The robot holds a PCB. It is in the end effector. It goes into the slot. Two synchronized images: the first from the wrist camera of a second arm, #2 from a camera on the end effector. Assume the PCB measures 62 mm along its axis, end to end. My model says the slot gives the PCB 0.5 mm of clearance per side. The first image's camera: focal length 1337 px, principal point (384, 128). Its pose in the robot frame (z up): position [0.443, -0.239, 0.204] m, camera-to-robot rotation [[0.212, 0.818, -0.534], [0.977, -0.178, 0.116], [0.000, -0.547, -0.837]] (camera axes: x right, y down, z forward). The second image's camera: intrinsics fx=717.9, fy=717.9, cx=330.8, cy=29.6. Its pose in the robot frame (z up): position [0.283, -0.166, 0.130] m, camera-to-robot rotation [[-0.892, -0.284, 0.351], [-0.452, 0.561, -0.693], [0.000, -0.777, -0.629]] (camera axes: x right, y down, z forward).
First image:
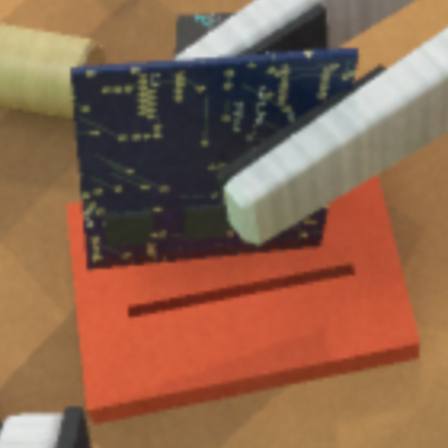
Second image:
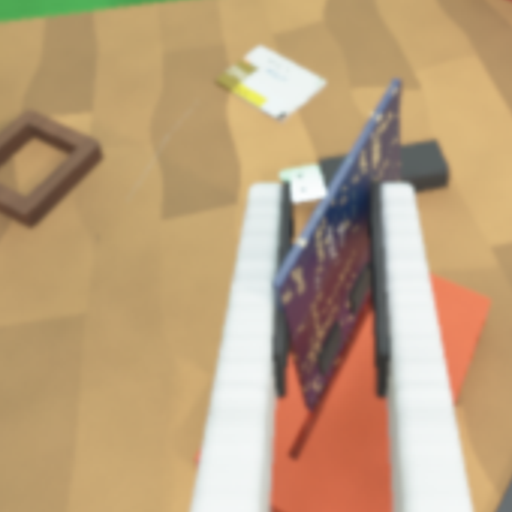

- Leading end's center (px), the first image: (205, 255)
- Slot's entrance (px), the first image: (242, 290)
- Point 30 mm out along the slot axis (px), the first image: (227, 217)
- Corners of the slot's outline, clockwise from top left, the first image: (127, 306), (352, 263), (355, 274), (129, 318)
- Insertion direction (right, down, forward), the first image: [0.00, 0.55, 0.84]
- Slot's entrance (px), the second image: (338, 364)
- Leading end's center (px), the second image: (356, 317)
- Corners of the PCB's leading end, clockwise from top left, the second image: (392, 236), (398, 239), (312, 411), (306, 407)
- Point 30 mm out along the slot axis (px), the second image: (339, 297)
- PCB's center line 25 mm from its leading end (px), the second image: (351, 268)
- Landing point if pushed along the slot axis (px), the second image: (354, 347)
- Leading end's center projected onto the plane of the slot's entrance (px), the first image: (213, 288)
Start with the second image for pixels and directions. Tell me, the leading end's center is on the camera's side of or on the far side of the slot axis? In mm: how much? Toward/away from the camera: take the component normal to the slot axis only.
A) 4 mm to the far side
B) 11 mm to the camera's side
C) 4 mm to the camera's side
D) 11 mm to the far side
A
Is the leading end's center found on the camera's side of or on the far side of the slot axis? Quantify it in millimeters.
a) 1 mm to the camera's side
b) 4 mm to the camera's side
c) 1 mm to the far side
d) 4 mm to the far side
d
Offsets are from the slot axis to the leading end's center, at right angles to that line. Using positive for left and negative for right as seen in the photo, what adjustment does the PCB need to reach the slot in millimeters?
+4 mm
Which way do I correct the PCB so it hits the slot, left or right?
left
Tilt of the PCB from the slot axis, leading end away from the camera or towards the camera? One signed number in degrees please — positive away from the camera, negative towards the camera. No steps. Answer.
8
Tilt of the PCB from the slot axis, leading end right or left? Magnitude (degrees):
3 degrees right
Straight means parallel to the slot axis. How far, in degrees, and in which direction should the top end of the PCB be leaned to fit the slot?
3° to the right
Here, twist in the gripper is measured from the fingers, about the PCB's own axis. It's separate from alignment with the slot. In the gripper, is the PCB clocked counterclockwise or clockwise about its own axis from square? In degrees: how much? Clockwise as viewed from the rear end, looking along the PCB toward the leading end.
28 degrees clockwise
